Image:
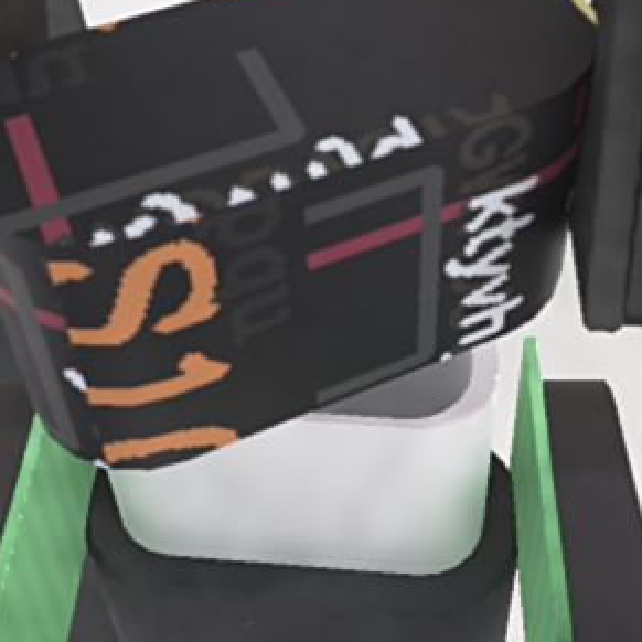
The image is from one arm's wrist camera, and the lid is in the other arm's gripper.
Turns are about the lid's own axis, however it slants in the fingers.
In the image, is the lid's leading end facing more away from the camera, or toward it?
Away
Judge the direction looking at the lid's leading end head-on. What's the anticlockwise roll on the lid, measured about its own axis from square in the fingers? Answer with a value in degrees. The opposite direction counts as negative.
-29.9
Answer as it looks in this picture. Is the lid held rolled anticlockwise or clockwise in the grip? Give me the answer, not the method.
Anticlockwise
